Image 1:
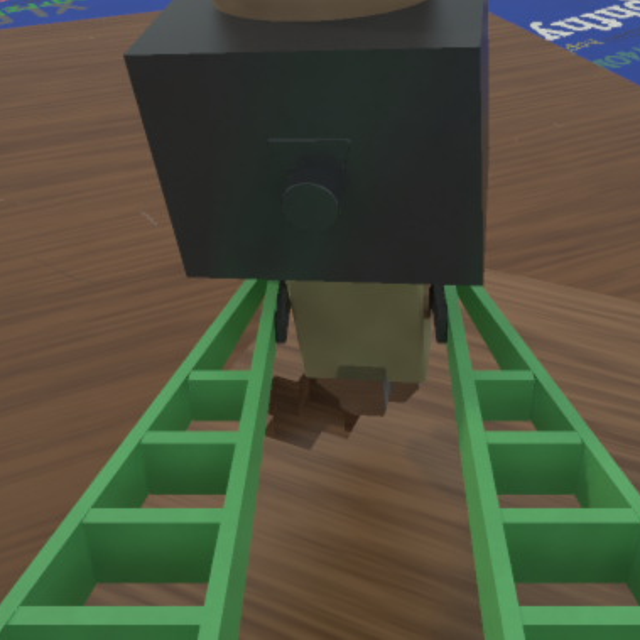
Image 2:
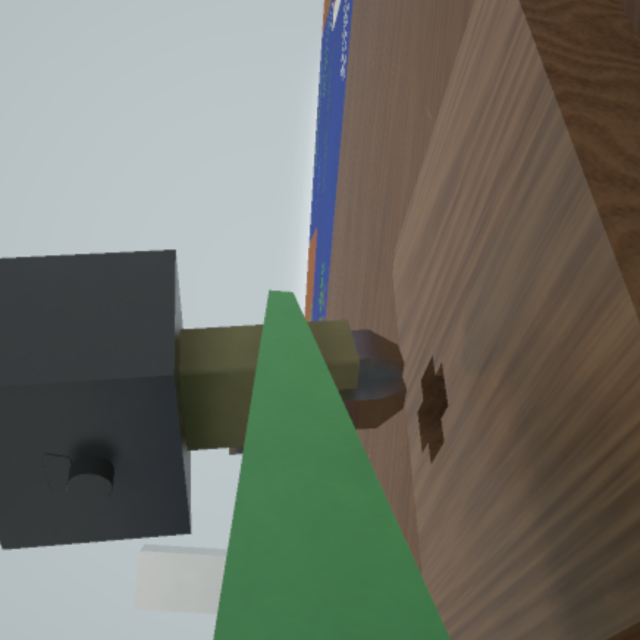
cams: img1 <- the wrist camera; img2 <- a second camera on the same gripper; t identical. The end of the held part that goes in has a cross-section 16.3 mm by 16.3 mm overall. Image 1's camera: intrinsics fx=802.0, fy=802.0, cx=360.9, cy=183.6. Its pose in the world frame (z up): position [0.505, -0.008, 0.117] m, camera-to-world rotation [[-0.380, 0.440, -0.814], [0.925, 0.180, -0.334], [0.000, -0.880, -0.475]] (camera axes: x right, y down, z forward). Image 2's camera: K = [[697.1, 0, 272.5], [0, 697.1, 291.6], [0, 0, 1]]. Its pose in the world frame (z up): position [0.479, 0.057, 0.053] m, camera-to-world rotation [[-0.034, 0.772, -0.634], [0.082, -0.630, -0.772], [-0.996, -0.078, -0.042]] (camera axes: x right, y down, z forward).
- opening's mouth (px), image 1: (309, 405)
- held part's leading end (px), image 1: (373, 389)
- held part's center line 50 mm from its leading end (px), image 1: (339, 125)
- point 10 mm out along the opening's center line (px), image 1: (307, 361)
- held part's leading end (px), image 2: (397, 376)
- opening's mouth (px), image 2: (431, 409)
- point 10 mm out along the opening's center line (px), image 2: (379, 405)
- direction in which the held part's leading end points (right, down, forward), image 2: [0.99, -0.06, 0.09]
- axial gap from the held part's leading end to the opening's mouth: 9.5 mm
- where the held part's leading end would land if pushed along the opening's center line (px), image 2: (451, 380)
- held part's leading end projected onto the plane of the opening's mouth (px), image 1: (373, 432)
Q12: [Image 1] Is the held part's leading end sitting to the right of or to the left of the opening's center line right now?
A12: right
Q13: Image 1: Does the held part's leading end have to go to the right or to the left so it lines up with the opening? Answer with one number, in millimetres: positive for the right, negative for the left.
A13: -11.0
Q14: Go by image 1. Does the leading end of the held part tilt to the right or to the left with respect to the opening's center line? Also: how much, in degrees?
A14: right, 6 degrees
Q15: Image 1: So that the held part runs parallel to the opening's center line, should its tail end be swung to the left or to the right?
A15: right
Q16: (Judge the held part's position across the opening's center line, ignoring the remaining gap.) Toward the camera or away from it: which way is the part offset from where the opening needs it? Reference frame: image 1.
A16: Toward
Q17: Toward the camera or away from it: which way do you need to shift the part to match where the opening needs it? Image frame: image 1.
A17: Away
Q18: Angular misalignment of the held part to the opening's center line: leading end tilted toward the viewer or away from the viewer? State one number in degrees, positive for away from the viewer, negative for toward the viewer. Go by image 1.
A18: 6
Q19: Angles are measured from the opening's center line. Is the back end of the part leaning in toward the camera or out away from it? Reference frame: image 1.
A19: toward
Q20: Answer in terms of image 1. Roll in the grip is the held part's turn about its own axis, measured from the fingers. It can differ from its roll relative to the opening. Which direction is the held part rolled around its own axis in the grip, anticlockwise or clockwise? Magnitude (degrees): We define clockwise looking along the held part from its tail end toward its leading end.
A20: clockwise, 9 degrees
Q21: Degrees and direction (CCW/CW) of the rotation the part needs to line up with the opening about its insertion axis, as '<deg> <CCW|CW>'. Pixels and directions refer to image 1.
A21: 13 CW
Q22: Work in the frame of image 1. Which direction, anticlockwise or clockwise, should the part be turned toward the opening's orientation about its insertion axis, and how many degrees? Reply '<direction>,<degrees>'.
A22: clockwise,13
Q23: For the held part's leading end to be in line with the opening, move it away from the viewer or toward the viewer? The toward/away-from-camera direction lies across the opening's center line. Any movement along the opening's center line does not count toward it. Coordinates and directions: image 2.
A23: away
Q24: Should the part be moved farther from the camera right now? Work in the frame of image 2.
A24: Yes
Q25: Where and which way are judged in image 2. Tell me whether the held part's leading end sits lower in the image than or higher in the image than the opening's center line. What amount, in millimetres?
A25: higher, 5.4 mm
